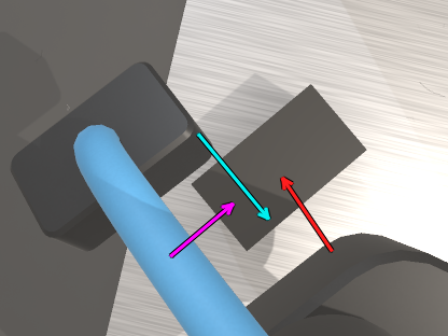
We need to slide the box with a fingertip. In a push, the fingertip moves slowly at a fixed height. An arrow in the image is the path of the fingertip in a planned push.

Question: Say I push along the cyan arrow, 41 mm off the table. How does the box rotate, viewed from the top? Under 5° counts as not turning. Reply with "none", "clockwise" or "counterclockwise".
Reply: counterclockwise
